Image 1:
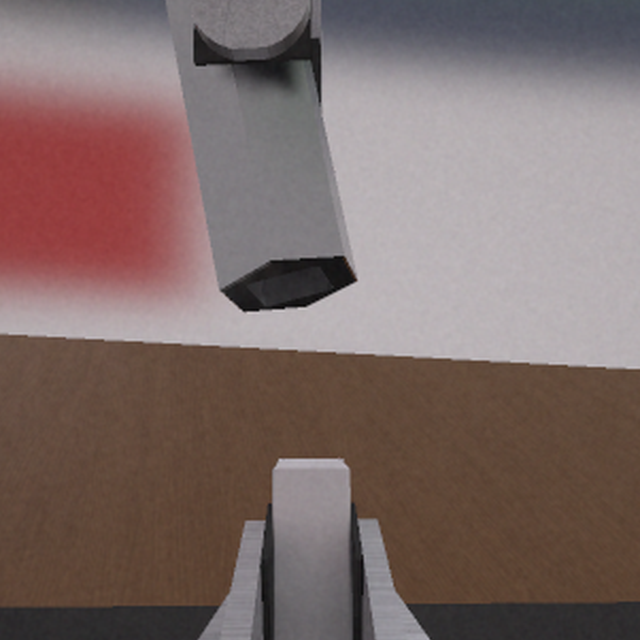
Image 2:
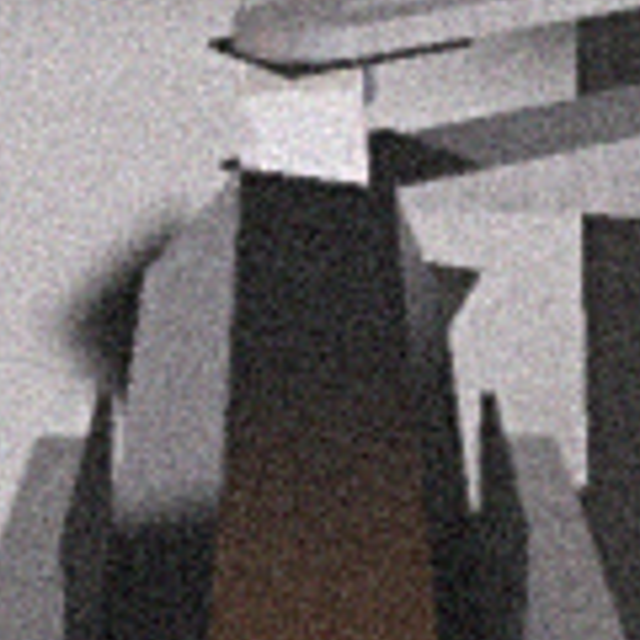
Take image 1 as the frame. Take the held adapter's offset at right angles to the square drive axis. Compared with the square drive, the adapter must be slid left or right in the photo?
Right
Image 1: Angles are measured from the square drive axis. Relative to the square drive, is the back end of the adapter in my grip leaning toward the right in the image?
No
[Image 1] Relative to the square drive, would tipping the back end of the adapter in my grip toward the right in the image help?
Yes
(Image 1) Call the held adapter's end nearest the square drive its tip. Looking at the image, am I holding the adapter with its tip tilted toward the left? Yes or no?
No
